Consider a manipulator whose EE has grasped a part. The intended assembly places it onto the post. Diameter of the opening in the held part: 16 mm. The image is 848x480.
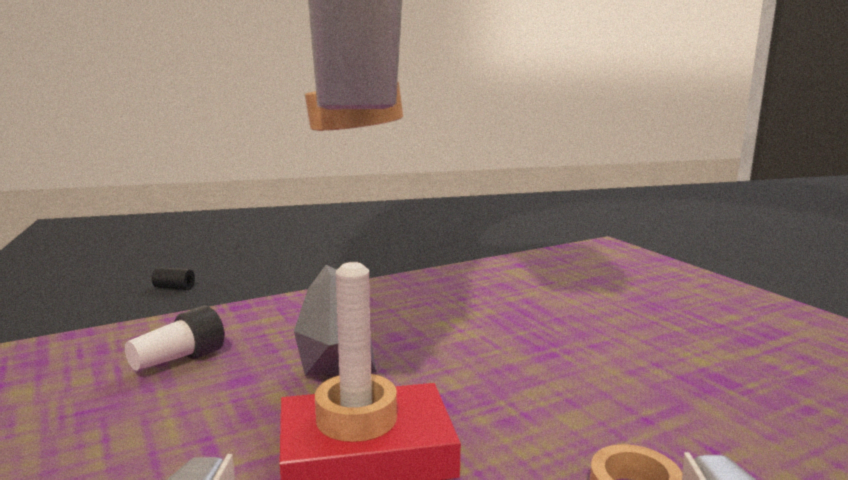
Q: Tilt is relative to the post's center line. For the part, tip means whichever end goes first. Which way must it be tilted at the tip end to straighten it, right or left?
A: left

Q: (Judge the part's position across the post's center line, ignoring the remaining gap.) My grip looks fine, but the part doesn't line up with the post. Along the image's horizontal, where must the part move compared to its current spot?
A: To the left of it.

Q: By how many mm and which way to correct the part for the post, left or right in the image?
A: 2.3 mm left

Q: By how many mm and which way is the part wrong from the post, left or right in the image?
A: 2.3 mm right

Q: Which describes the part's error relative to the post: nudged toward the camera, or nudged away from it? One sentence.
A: It's nudged toward the camera.

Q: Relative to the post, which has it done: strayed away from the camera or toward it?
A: toward
